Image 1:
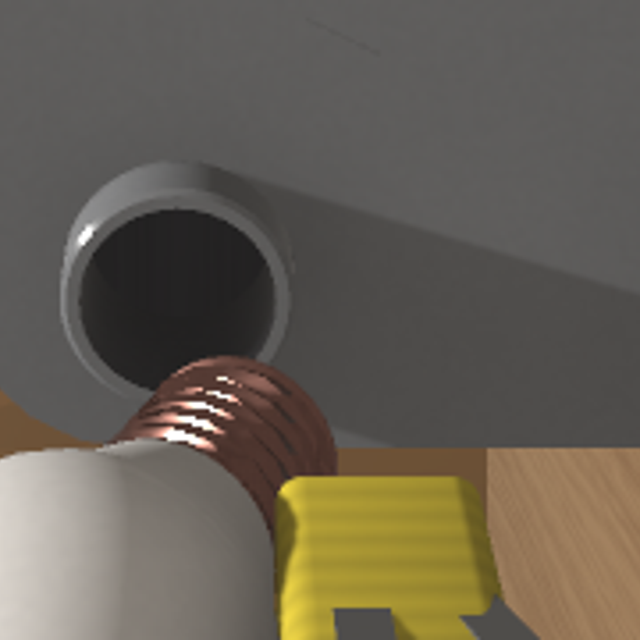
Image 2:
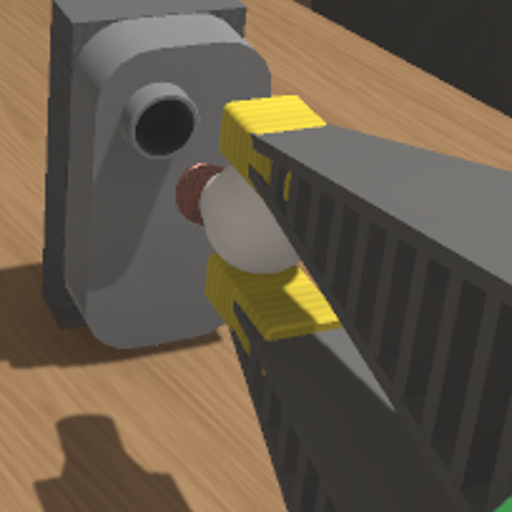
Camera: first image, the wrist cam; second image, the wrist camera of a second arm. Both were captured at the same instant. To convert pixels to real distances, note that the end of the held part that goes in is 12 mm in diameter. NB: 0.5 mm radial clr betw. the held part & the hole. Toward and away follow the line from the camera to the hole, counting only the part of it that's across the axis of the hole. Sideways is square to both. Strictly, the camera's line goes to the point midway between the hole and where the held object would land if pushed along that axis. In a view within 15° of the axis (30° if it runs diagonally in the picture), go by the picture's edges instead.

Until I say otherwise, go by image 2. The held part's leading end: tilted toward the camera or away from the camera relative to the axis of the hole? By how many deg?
16° away
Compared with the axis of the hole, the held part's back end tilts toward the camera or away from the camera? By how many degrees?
16° toward
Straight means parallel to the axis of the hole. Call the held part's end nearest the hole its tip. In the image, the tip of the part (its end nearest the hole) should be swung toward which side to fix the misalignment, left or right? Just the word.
right
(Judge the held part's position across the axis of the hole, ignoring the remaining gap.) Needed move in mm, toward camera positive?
3.1 mm
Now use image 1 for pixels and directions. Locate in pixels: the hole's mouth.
[177, 302]
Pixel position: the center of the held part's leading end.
[243, 450]
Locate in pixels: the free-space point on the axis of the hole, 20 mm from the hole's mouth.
[172, 449]
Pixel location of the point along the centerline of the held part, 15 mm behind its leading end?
[143, 576]
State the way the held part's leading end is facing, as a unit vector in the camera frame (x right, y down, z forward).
[0.35, -0.15, 0.92]
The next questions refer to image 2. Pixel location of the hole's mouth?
[164, 127]
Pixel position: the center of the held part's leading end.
[201, 192]
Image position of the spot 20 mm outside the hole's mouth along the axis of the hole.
[203, 174]
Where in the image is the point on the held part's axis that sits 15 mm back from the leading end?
[236, 205]
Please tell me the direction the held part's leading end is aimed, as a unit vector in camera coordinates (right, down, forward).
[-0.36, -0.09, 0.93]
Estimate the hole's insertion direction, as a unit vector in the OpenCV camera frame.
[-0.34, -0.44, 0.84]
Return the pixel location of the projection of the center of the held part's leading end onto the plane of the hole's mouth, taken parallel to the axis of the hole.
[163, 145]
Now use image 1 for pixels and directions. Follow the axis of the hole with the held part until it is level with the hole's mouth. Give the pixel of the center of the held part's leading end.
[238, 302]
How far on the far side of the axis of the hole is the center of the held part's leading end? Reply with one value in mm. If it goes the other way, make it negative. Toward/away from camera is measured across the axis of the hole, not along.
0.0
